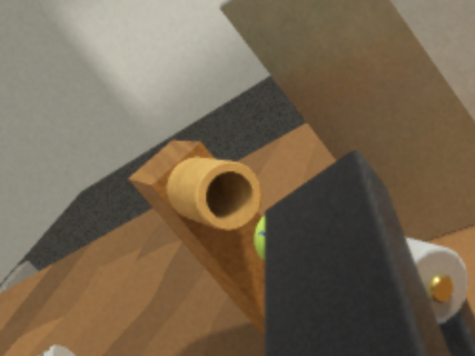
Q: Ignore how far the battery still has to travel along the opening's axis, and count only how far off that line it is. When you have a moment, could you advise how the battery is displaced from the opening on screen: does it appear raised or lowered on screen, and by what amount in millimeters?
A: Lowered, 4.9 mm
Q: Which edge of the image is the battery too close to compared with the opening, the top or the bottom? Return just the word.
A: bottom
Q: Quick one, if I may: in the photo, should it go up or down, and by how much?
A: Up, 4.9 mm
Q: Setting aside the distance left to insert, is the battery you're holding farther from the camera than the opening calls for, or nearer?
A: Nearer
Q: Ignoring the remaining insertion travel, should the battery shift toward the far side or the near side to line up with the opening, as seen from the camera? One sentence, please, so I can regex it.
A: It should shift toward the far side.
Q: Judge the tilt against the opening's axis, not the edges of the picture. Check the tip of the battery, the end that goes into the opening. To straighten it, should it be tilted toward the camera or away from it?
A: Away from it
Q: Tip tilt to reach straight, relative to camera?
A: 6° away from the camera.
